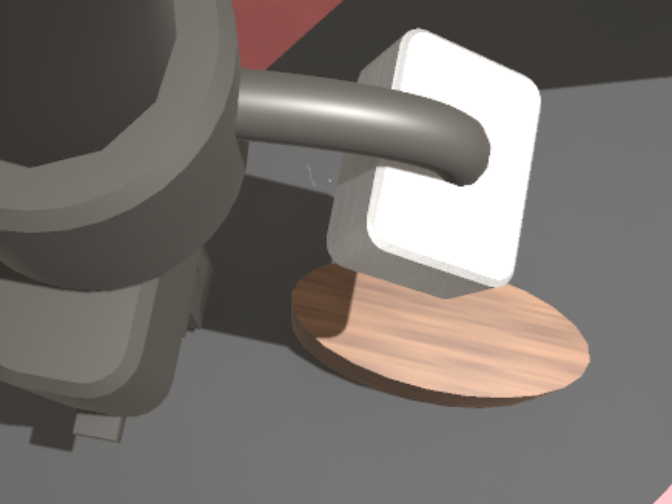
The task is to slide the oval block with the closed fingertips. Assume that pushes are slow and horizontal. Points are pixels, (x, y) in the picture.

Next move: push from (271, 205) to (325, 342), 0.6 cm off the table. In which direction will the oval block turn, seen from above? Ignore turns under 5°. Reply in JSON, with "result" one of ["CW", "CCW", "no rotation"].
{"result": "CCW"}
